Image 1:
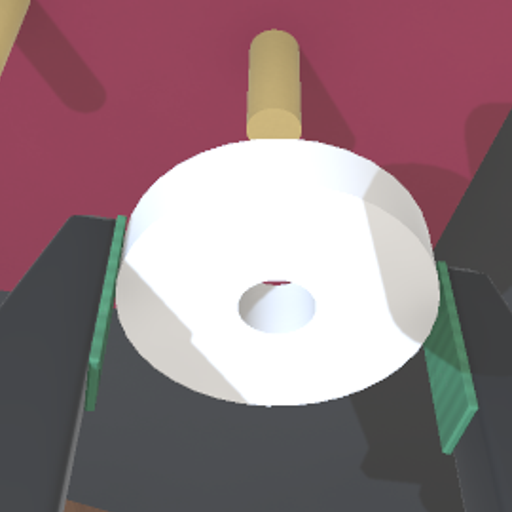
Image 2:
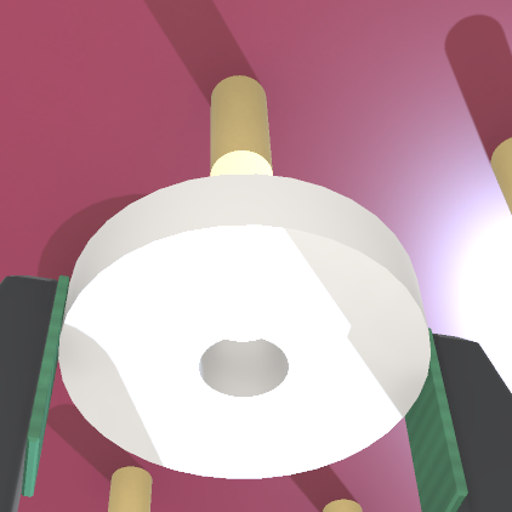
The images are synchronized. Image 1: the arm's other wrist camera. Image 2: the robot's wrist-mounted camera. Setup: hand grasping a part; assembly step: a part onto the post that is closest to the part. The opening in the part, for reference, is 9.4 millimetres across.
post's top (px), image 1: [273, 130]
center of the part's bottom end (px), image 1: [276, 259]
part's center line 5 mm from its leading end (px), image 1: [276, 288]
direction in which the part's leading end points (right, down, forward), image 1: [0.01, -0.63, 0.77]
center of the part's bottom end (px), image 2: [242, 312]
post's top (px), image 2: [241, 177]
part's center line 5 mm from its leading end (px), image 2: [243, 345]
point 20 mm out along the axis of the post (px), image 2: [245, 272]
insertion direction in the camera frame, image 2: [0.00, -0.60, 0.80]
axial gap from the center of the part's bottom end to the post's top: 26.3 mm
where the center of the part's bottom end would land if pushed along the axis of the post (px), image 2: [238, 180]
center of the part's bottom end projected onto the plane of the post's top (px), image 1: [276, 127]

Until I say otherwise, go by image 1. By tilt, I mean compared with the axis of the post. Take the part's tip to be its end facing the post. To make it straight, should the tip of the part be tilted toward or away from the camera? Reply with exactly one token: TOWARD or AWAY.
TOWARD

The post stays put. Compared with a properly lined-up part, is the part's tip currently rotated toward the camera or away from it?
The tip is rotated 3° away from the camera.

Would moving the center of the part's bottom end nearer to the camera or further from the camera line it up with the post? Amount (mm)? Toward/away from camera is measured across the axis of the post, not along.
further, 0.5 mm

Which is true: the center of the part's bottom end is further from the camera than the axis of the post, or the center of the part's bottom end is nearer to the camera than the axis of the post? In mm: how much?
nearer, 0.5 mm
